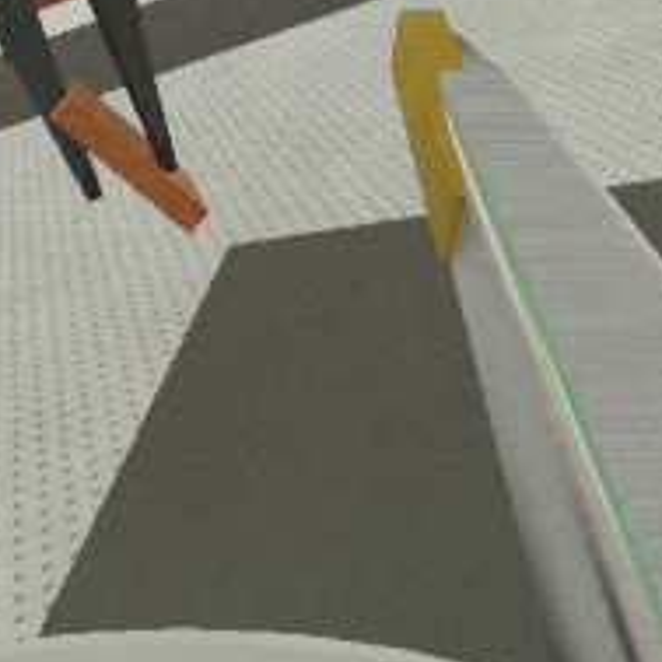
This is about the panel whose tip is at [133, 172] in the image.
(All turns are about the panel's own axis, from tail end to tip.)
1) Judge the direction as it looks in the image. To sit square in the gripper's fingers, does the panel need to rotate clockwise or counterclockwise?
clockwise
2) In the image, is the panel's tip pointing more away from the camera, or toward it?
toward
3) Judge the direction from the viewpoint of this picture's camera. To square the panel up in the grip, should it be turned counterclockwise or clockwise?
clockwise
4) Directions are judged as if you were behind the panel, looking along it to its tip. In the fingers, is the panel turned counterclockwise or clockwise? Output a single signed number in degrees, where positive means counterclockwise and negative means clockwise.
-30
